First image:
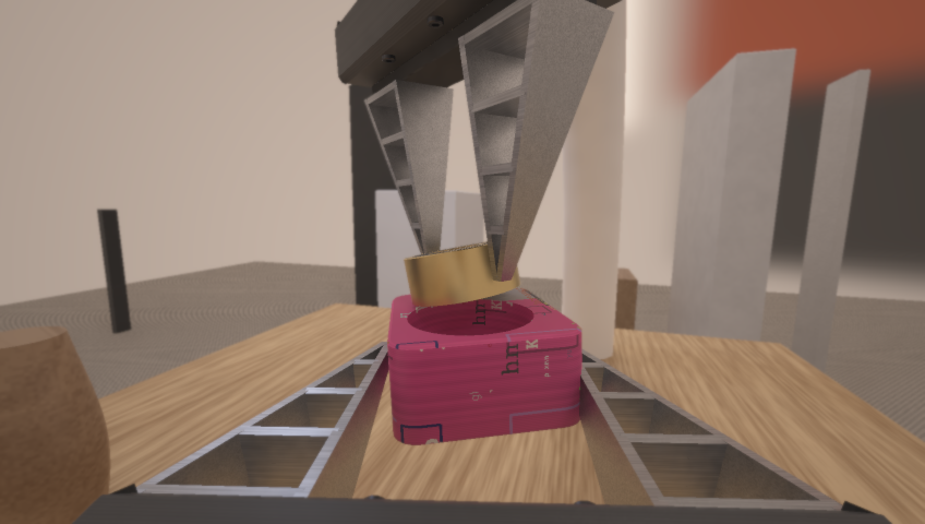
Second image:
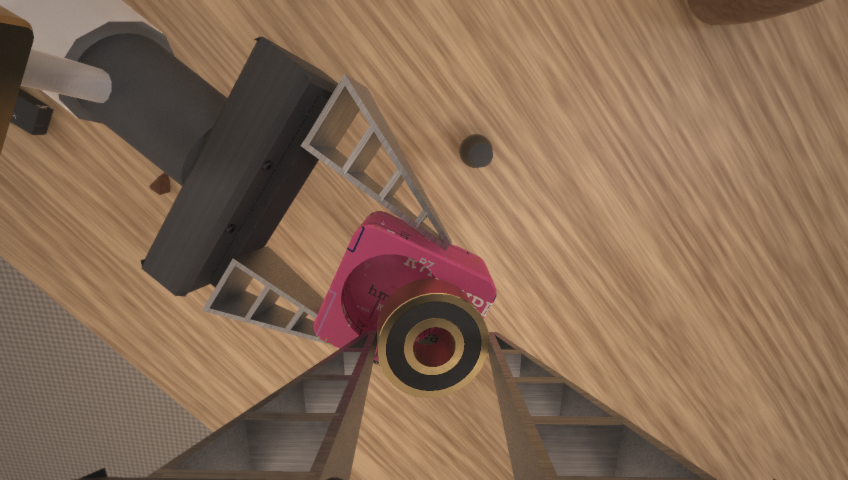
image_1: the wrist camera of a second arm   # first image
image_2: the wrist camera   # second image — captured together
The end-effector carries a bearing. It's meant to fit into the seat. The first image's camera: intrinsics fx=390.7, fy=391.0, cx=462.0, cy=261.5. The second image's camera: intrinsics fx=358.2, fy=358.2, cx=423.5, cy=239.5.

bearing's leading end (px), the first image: [466, 292]
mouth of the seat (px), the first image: [470, 314]
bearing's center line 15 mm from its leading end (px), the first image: [459, 254]
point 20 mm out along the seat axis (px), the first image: [468, 257]
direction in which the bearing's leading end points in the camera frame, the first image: [0.19, 0.98, 0.07]
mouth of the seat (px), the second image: [391, 302]
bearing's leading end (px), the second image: [427, 327]
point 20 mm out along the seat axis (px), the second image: [386, 326]
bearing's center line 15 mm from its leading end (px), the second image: [433, 344]
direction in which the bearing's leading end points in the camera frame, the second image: [-0.13, -0.19, 0.97]
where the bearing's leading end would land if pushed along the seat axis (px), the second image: [427, 322]
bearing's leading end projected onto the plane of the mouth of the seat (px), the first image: [466, 301]

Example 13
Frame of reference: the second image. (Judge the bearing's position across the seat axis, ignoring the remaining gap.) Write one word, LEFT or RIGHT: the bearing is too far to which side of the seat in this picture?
RIGHT

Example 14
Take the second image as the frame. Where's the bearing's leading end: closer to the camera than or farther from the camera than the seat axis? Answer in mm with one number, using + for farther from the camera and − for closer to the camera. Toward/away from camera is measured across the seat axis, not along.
7

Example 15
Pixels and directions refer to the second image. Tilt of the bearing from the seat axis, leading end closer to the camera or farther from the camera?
farther

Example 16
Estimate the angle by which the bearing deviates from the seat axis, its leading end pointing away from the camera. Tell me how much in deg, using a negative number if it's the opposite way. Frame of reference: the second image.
6

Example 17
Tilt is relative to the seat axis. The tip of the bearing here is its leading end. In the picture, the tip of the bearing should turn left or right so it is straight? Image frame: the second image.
right

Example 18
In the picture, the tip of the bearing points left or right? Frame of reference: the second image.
left

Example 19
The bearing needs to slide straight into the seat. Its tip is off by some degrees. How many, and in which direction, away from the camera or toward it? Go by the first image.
4 degrees, toward the camera.

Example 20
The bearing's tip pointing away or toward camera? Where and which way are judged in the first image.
toward
